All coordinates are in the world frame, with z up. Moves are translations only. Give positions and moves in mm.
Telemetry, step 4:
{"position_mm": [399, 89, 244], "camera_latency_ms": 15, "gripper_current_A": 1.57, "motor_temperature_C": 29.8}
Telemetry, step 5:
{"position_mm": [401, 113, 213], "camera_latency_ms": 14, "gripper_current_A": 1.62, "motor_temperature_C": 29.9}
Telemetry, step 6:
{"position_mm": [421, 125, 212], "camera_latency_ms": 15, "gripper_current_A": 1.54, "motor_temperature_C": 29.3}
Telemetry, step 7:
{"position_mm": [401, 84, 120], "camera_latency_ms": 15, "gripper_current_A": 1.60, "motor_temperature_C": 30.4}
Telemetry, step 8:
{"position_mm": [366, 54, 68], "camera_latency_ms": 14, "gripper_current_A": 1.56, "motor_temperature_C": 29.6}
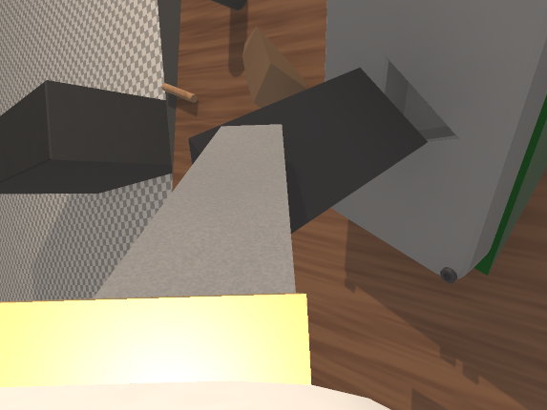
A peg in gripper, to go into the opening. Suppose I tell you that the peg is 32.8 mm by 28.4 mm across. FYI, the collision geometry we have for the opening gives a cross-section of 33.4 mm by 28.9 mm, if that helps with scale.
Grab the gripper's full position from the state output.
[366, 54, 68]
